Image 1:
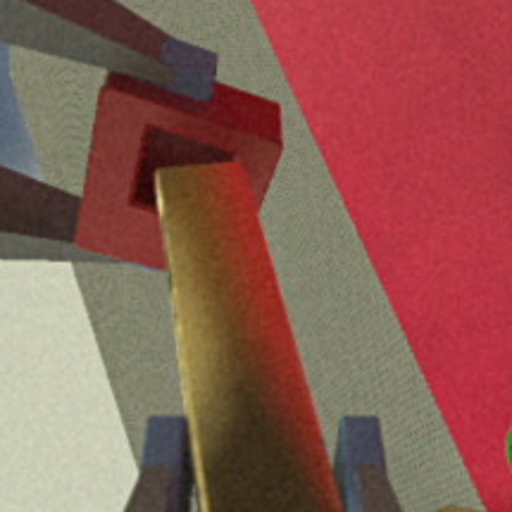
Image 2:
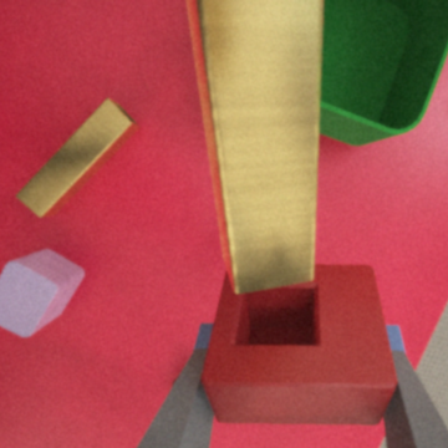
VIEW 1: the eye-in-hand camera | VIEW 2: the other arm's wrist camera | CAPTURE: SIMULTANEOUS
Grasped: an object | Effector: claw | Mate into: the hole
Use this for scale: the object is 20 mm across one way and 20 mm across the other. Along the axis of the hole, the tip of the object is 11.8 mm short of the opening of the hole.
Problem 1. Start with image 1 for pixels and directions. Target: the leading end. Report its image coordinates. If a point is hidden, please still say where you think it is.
(202, 203)
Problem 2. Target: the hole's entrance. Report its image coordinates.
(182, 179)
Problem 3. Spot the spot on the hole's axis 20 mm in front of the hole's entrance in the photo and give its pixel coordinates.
(175, 226)
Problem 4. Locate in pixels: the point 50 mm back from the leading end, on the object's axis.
(234, 362)
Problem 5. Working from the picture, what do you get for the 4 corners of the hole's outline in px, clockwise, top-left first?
(148, 127), (235, 155), (211, 226), (131, 203)
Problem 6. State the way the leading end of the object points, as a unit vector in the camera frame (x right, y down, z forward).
[-0.19, -0.75, 0.64]
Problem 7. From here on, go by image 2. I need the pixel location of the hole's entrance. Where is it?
(277, 311)
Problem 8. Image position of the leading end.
(266, 266)
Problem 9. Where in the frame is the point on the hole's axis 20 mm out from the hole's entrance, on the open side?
(273, 254)
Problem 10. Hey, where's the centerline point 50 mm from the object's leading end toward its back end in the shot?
(251, 19)
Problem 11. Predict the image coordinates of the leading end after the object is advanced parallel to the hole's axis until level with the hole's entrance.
(269, 298)
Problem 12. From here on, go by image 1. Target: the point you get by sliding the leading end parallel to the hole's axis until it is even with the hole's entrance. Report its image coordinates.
(204, 176)
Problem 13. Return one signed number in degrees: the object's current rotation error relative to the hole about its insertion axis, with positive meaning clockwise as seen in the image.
-19
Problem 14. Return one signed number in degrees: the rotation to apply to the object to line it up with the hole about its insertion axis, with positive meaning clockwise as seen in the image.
19
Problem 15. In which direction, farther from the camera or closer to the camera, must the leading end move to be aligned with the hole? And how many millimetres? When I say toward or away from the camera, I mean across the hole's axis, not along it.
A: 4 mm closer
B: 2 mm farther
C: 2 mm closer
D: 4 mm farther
B
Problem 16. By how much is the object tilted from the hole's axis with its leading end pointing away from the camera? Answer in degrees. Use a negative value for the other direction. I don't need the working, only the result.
-1
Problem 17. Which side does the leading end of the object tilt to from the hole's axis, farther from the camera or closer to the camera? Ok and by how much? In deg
Closer, 1°
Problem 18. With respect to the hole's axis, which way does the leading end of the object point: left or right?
Left
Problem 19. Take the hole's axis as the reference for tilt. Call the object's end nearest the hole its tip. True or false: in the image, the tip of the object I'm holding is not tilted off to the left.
False
